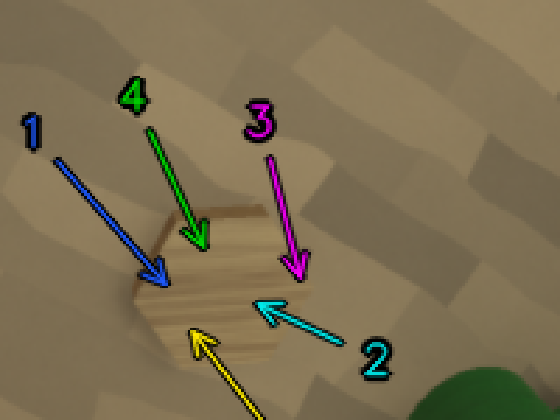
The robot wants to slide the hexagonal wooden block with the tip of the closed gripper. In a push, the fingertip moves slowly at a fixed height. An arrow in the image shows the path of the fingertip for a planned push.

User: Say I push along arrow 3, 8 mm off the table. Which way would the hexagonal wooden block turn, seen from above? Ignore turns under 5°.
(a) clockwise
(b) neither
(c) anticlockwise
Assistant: a
